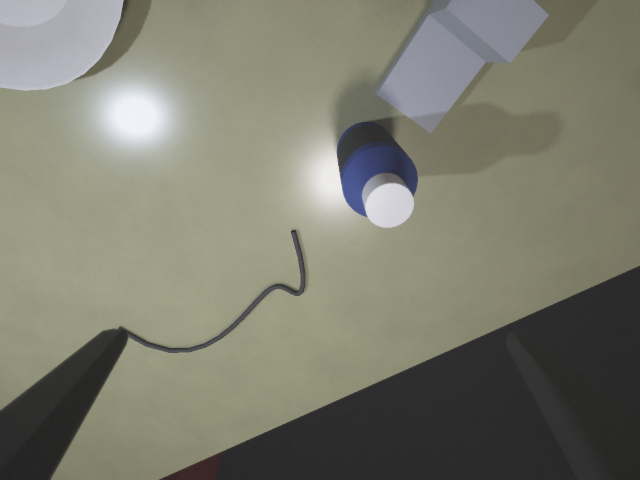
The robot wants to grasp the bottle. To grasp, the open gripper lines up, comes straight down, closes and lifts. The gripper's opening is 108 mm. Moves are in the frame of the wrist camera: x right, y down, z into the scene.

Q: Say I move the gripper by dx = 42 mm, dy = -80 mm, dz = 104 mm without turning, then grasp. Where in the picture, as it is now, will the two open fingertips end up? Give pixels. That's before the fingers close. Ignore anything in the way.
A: (299, 150) and (480, 152)

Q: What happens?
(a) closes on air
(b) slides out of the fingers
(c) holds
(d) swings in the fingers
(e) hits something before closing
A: a
